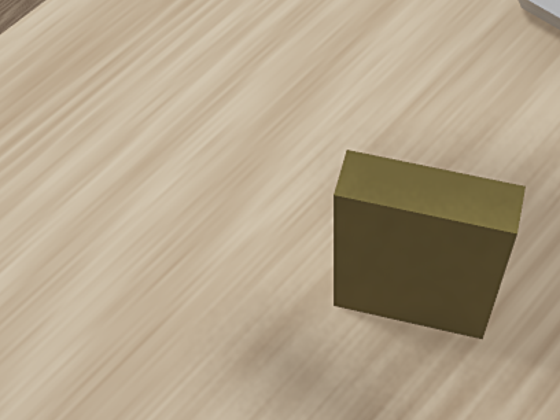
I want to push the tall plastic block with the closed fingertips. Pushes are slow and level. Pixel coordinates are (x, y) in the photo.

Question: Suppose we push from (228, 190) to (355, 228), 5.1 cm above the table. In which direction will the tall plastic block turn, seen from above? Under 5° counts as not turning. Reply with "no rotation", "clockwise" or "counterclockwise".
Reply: no rotation
